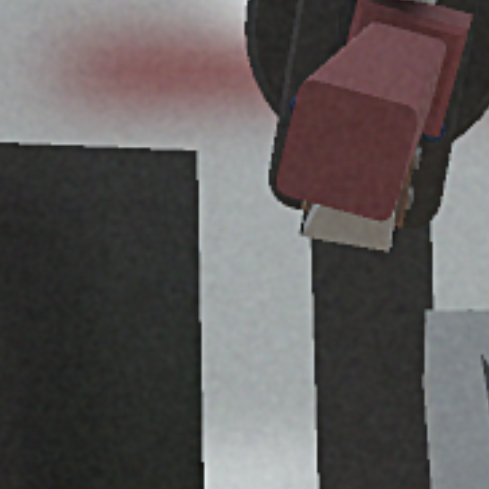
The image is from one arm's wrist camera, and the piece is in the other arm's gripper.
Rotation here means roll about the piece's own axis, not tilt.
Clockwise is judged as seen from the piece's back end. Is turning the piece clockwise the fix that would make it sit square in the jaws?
yes

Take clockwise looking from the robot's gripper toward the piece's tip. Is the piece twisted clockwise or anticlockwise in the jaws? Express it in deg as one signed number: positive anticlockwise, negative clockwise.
5

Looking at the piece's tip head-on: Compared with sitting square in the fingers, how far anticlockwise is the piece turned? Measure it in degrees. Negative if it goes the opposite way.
-5

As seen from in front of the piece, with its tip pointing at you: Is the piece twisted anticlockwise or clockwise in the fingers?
clockwise
